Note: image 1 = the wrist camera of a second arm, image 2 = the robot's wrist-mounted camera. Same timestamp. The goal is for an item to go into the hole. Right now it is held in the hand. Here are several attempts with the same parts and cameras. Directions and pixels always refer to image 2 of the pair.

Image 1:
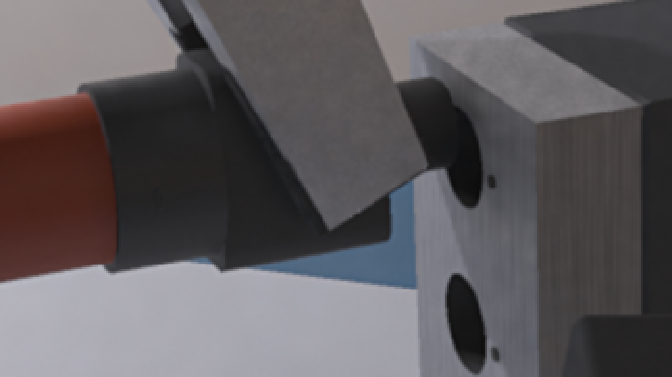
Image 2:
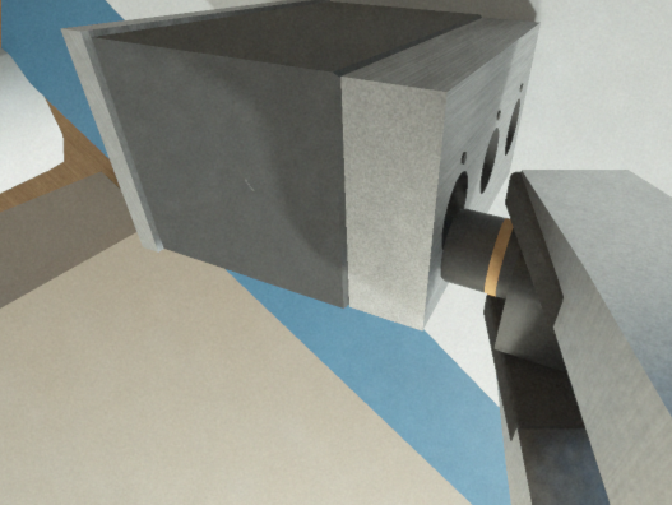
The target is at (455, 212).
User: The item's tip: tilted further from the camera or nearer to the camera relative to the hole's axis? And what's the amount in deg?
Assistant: 0°
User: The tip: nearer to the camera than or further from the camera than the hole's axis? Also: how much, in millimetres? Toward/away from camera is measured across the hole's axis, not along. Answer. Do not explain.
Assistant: 1.3 mm nearer
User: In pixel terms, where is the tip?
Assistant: (452, 244)

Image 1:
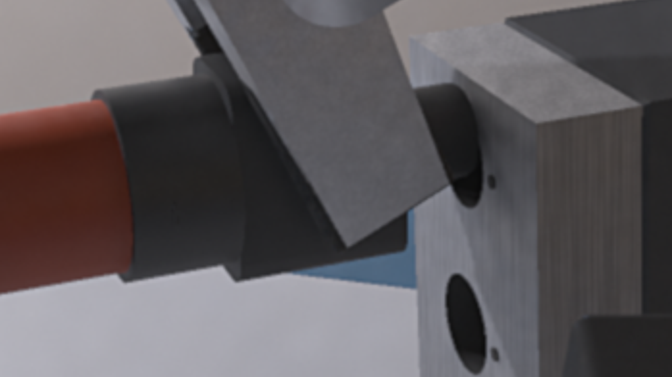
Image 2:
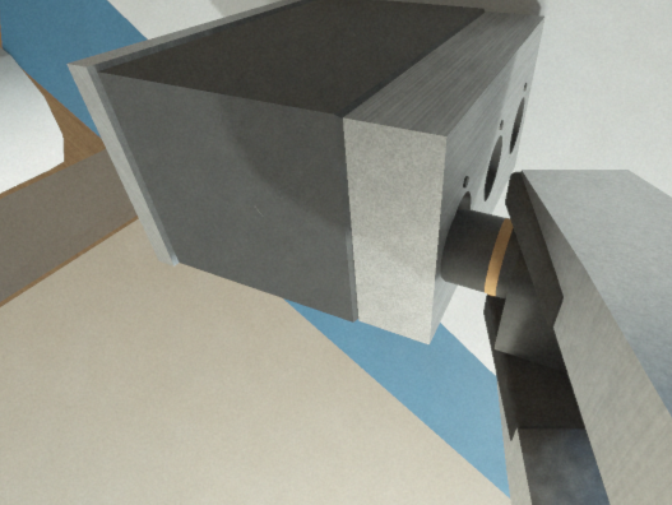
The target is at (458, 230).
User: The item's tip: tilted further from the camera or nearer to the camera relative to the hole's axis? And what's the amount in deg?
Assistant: 0°
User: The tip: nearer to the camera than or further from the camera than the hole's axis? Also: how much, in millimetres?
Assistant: 3.4 mm nearer
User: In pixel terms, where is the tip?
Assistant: (452, 244)

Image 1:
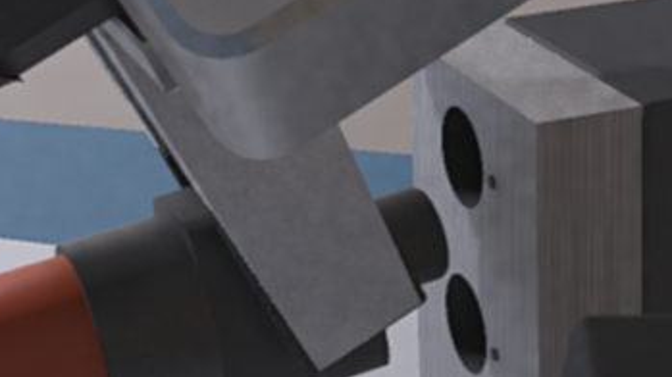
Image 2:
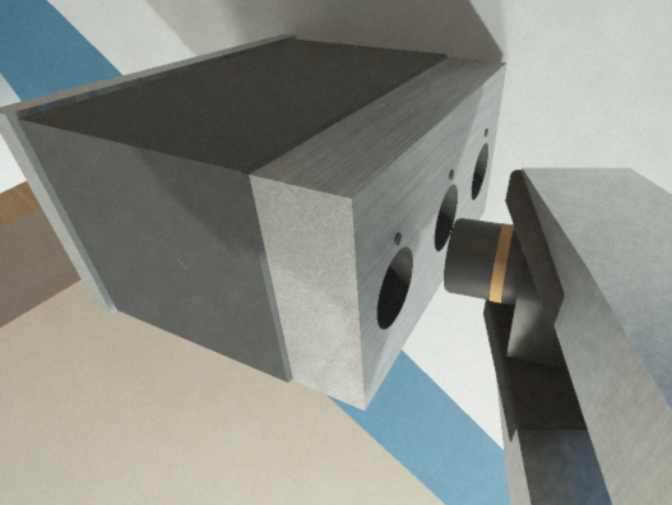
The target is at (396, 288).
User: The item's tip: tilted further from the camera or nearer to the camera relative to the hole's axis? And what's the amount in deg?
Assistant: 3° nearer
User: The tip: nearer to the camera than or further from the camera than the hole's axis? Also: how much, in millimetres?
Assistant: 4.7 mm further
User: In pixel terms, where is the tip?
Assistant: (452, 255)
